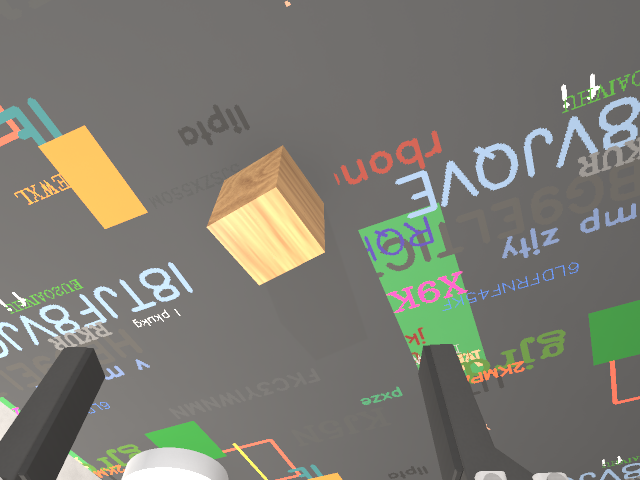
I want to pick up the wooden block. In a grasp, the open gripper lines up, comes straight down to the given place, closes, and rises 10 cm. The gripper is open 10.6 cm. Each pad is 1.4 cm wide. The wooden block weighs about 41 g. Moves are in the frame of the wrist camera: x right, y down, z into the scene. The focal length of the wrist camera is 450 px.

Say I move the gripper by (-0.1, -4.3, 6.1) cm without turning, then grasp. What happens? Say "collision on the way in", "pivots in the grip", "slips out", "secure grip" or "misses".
secure grip

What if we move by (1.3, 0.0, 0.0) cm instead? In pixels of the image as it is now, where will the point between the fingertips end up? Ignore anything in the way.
(300, 360)

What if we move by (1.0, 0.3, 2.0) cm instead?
(293, 354)

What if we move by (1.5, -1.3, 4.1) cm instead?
(309, 302)

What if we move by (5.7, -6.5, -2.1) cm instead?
(451, 152)
